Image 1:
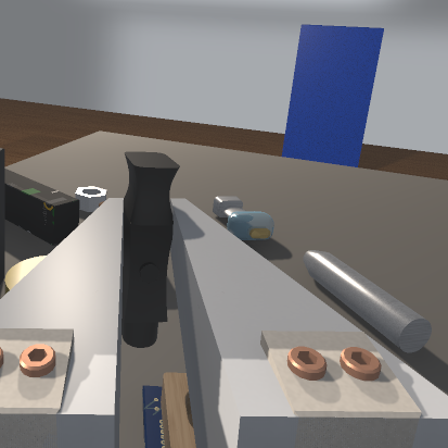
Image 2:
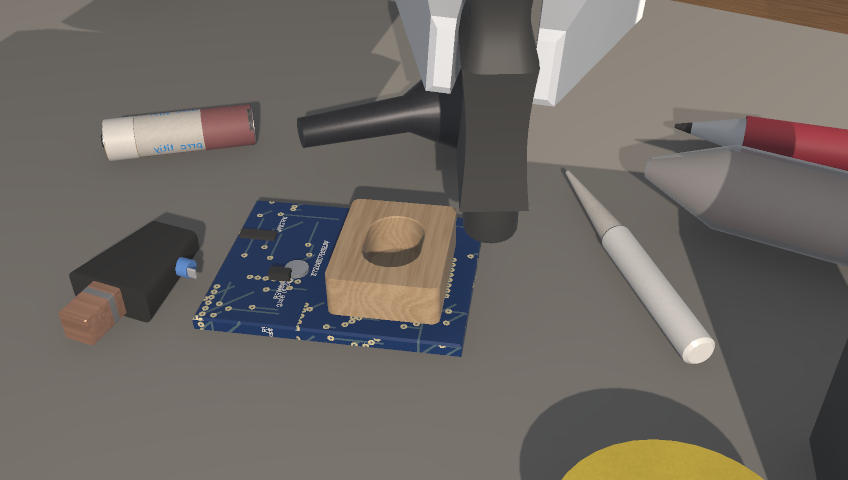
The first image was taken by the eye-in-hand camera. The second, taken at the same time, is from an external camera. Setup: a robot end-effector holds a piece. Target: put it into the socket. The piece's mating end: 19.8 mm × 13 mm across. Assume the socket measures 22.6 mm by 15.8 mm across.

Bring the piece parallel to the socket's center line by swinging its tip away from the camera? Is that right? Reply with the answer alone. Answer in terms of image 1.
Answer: yes
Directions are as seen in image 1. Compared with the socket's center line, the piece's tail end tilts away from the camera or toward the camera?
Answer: away
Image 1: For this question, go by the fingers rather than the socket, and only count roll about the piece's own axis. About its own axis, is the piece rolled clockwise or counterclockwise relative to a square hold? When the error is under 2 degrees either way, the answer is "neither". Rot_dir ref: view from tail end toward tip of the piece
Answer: counterclockwise
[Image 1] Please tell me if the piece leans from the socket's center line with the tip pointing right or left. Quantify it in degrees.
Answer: right, 0.6 degrees
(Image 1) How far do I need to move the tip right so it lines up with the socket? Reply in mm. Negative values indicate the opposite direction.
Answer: 28
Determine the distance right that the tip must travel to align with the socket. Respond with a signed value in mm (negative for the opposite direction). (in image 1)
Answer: 28
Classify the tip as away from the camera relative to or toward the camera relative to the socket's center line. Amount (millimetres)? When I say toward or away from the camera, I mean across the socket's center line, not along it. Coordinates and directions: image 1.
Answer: away, 9 mm
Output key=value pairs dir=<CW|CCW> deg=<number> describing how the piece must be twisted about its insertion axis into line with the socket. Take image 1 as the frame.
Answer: dir=CW deg=9.1
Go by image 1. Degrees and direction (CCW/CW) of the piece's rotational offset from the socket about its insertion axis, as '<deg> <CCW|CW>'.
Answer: 9.1 CCW
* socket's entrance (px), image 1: [208, 410]
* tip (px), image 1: [137, 332]
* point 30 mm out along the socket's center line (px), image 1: [218, 337]
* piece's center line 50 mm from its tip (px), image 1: [147, 205]
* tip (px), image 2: [489, 218]
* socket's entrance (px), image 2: [393, 240]
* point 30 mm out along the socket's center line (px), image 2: [390, 145]
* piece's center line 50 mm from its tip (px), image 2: [497, 28]
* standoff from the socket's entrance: 20 mm
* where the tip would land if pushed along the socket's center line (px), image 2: [486, 282]
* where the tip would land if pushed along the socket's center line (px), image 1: [134, 378]
